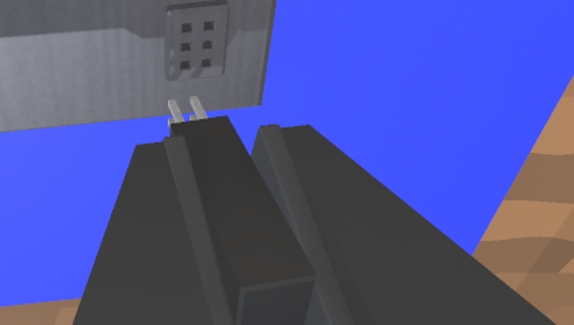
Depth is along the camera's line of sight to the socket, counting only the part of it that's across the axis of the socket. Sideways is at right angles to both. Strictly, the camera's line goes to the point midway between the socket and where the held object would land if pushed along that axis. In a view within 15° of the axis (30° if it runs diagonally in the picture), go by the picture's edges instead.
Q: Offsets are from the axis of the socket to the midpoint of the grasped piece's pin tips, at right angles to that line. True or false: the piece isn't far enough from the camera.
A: False
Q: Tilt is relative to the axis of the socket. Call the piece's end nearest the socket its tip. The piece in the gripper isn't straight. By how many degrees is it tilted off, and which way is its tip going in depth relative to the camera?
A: 2°, tip away from the camera
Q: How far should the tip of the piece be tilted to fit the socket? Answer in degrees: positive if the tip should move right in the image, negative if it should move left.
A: +6°
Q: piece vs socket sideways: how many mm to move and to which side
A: 4.3 mm, right
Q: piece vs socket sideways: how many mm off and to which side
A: 4.3 mm, left
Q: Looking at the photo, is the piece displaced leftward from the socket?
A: Yes
